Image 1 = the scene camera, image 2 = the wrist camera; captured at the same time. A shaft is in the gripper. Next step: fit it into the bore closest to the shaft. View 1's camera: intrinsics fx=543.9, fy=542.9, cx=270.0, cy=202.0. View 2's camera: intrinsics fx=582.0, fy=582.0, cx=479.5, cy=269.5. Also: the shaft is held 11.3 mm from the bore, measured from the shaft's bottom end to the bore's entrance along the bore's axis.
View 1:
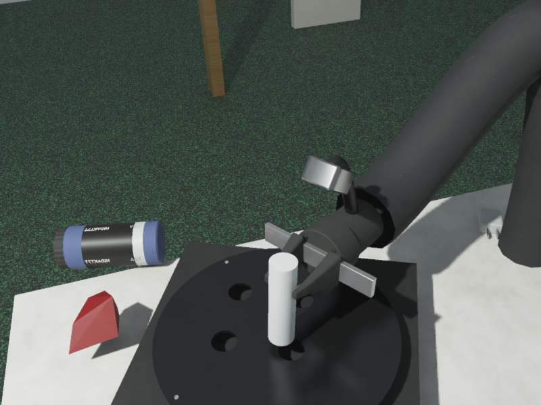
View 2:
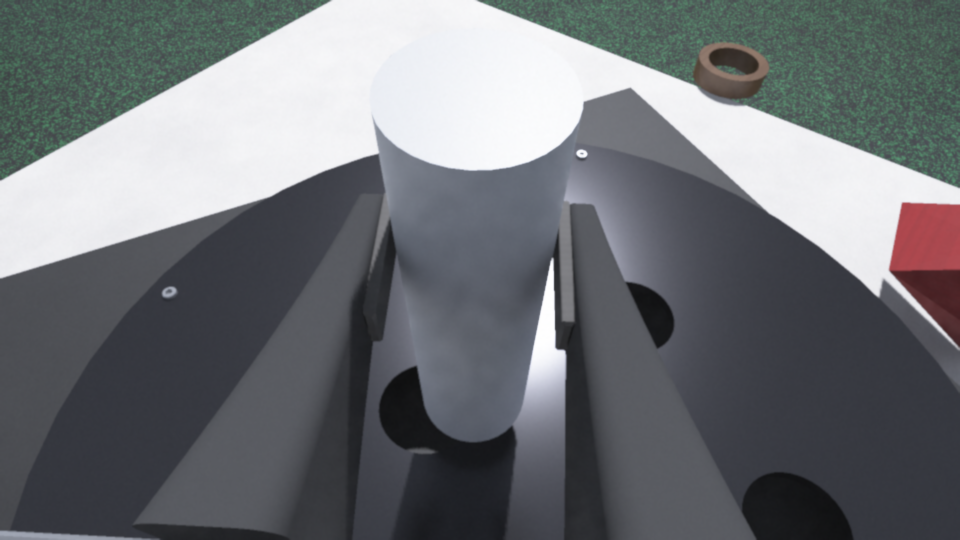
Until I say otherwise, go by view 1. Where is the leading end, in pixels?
[281, 335]
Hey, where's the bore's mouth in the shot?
[291, 349]
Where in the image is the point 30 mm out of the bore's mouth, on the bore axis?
[290, 330]
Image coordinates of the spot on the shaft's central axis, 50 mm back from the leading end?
[282, 299]
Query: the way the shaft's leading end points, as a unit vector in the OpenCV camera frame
[-0.01, 0.83, 0.56]
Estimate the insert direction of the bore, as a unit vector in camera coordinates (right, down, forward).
[0.05, 0.80, 0.60]
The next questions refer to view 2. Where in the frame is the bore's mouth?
[427, 406]
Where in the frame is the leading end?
[473, 391]
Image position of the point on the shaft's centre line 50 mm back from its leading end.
[474, 291]
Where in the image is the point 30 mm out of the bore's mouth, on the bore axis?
[421, 351]
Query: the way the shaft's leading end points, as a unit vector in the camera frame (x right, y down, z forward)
[-0.01, 0.56, 0.83]
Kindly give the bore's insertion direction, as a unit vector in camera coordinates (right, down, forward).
[-0.02, 0.62, 0.79]
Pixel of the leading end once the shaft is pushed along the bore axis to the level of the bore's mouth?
[472, 410]
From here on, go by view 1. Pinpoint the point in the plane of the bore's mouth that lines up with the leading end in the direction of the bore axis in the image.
[281, 343]
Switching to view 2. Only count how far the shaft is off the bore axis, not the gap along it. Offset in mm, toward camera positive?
1.8 mm
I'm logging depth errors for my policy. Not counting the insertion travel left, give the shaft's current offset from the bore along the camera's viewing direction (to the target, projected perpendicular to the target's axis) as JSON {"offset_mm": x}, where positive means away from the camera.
{"offset_mm": -1.8}
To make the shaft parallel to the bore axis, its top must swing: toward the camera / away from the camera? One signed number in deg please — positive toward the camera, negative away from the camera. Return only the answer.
-4
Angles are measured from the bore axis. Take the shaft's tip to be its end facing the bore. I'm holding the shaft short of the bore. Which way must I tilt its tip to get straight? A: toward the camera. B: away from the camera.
A
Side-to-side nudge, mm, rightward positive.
-12.7 mm
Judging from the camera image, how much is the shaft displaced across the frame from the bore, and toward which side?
12.7 mm toward the right
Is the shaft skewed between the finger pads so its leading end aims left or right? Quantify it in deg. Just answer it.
0°
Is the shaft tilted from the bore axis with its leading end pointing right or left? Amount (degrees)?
right, 1°
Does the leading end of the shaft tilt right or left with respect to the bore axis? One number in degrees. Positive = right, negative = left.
1
